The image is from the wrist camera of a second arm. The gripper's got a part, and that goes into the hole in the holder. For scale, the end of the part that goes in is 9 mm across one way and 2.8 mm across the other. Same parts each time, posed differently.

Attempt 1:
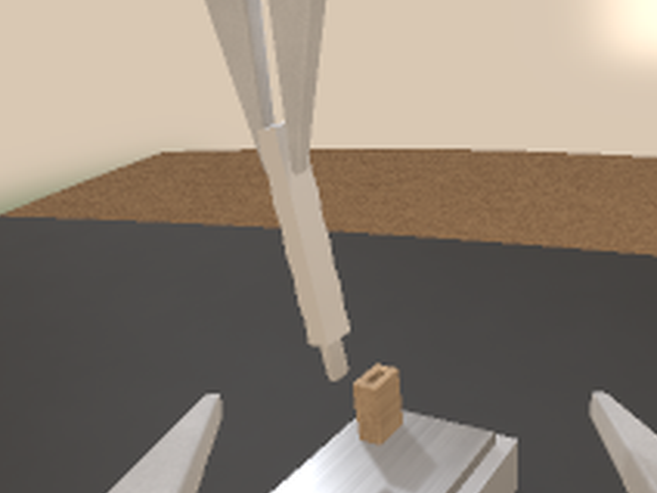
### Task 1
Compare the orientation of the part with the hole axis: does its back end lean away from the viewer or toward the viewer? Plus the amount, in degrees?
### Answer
5 deg away

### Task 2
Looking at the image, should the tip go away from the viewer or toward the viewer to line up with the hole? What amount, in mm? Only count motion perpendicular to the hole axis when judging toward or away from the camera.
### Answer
3.2 mm away

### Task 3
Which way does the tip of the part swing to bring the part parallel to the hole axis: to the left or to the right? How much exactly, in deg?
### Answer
6 deg left
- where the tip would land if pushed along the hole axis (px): [341, 384]
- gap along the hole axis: 3.4 mm

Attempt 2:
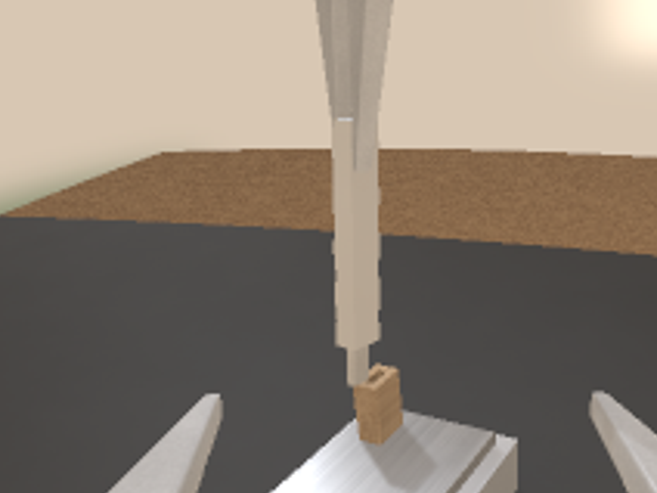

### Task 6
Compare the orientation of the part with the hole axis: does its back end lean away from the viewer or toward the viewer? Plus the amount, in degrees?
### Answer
5 deg away

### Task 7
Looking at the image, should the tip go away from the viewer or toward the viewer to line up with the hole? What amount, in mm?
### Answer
8.3 mm away

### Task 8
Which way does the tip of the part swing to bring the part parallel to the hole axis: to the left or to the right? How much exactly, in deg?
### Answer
5 deg right
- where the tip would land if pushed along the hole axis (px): [359, 389]
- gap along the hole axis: 2.9 mm

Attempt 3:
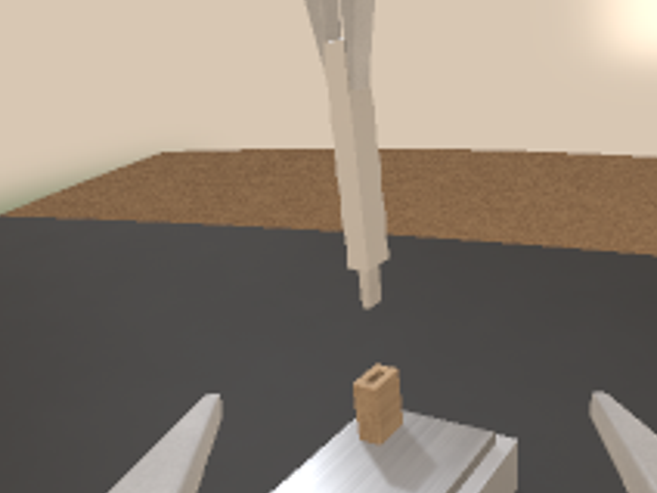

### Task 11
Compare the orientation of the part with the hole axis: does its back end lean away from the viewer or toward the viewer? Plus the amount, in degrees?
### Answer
1 deg away

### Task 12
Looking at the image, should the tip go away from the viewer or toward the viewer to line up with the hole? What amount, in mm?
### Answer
1.0 mm toward

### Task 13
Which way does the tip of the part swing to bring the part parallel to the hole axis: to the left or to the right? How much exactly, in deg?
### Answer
0 deg
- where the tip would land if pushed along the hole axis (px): [380, 374]
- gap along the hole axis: 26.6 mm

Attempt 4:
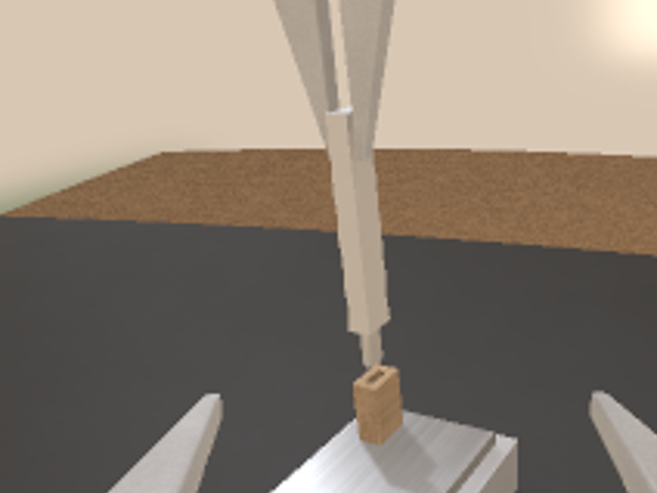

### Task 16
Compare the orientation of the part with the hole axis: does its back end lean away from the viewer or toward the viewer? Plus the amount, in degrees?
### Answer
0 deg

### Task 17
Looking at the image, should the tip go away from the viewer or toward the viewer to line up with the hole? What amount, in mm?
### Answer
0.0 mm

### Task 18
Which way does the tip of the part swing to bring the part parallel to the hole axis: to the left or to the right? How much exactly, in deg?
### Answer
0 deg
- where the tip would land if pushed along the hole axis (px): [375, 376]
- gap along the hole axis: 5.0 mm
